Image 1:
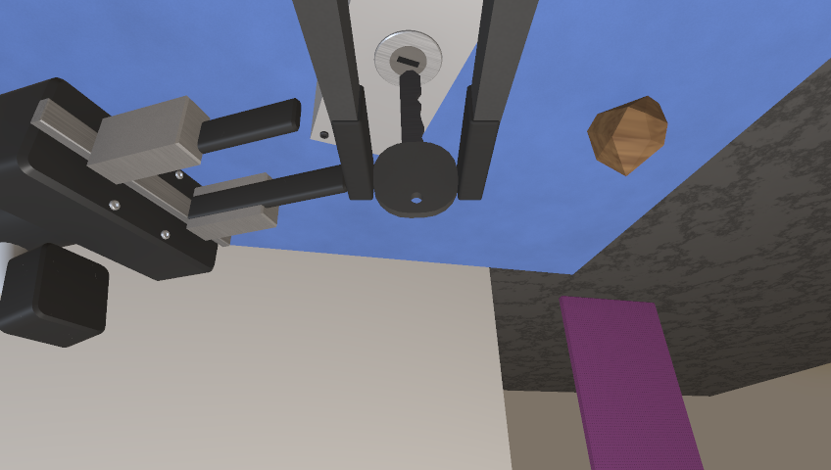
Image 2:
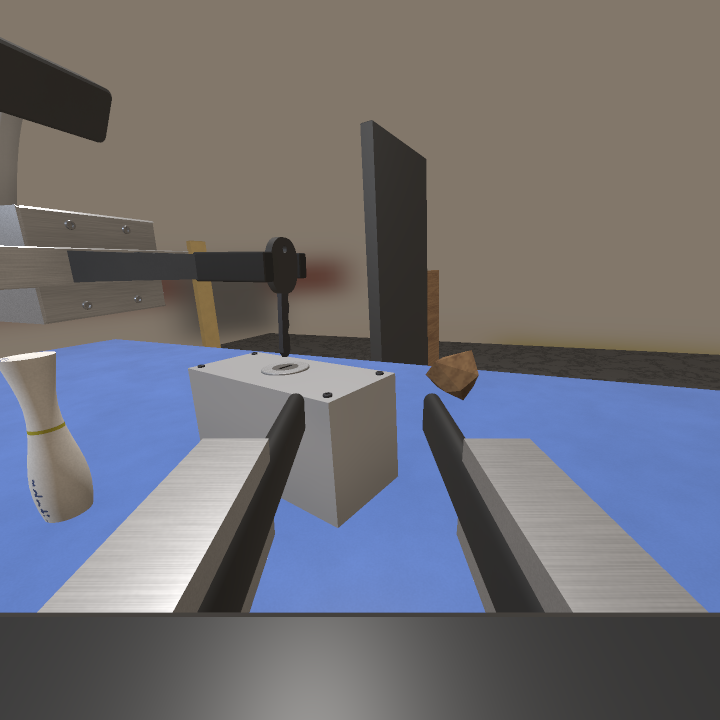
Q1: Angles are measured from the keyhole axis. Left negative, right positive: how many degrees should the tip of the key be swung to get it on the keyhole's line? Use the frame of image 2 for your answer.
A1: 4°
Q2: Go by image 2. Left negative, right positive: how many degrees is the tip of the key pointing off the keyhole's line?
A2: -4°
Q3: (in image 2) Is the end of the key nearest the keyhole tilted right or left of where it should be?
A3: left
